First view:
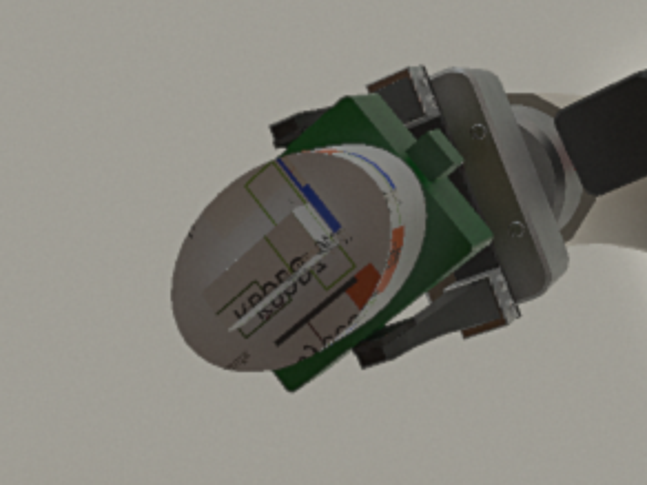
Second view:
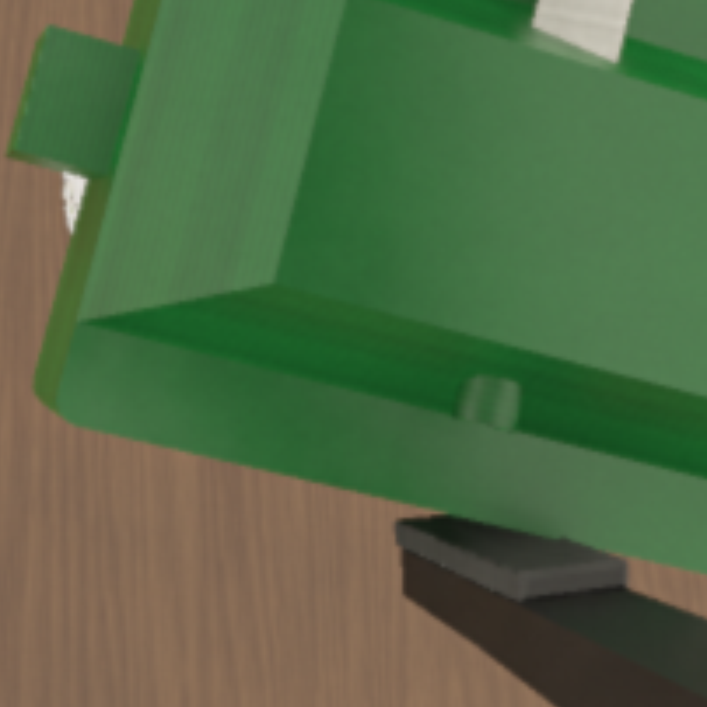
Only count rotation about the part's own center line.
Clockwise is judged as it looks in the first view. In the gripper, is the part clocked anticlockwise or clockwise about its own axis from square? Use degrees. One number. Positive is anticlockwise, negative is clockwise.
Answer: +18
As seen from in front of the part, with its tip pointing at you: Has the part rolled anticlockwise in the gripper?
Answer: Yes
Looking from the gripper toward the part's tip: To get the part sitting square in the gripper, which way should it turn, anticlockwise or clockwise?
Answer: Anticlockwise
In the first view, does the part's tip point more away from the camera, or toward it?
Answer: Toward
